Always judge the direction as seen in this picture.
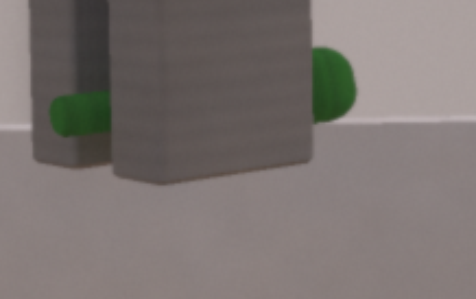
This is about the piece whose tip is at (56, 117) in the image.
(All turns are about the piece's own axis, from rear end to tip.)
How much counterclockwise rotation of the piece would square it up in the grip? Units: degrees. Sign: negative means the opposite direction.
-12.8
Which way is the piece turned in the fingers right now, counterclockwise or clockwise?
Counterclockwise
